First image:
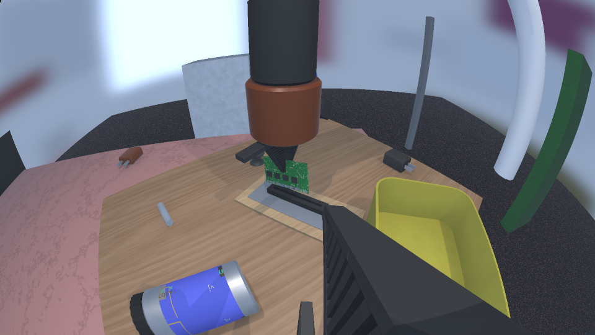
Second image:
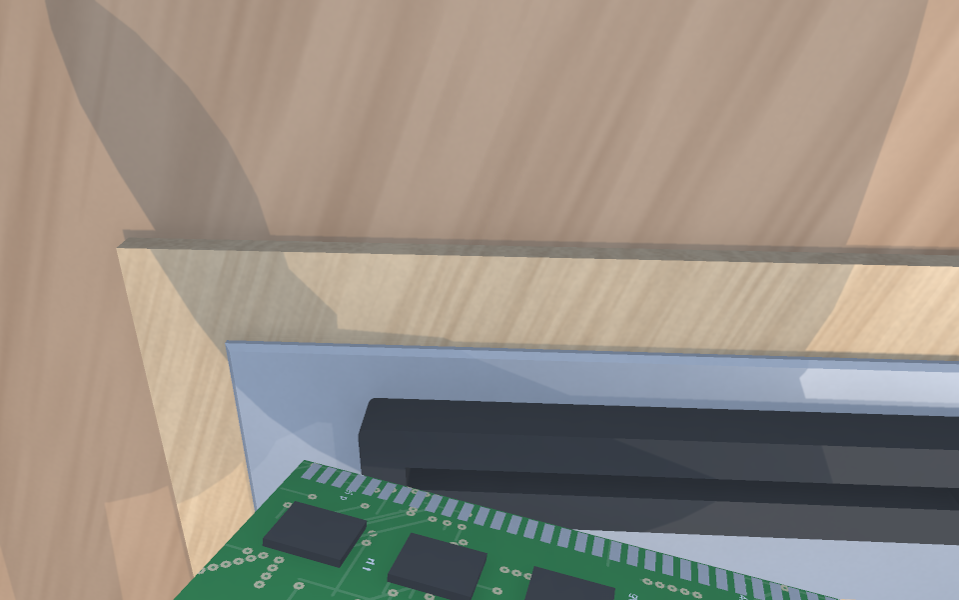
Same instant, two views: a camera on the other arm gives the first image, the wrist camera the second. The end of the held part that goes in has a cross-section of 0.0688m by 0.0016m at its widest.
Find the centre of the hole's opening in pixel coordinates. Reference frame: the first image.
x=296, y=196

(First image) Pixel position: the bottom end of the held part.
x=286, y=187

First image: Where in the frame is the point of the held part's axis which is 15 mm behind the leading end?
x=285, y=176

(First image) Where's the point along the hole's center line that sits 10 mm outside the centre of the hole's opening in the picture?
x=296, y=189

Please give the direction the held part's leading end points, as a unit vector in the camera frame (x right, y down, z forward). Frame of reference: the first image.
[0.07, 0.93, 0.36]

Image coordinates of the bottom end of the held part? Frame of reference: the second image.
x=569, y=533

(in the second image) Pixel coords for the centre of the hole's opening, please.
x=681, y=488

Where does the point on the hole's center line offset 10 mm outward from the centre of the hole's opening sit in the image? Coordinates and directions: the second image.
x=695, y=547

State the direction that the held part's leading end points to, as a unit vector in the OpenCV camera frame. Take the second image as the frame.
[0.24, -0.28, 0.93]

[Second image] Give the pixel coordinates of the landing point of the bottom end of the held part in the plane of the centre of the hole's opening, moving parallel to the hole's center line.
x=566, y=487

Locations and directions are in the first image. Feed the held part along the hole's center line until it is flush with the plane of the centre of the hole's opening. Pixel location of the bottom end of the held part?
x=286, y=192

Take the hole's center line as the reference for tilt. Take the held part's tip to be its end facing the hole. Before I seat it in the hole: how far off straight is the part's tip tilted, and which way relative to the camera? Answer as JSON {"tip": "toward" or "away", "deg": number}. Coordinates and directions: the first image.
{"tip": "toward", "deg": 14}

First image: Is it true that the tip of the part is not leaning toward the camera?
No

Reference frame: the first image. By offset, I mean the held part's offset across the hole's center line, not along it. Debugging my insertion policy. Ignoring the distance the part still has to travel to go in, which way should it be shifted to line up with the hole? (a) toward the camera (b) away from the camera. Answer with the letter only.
a

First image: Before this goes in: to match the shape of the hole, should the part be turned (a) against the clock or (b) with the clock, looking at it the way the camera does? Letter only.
a

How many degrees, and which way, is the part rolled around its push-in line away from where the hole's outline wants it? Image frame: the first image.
7° clockwise.

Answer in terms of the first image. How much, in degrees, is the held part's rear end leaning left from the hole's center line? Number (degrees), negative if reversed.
3
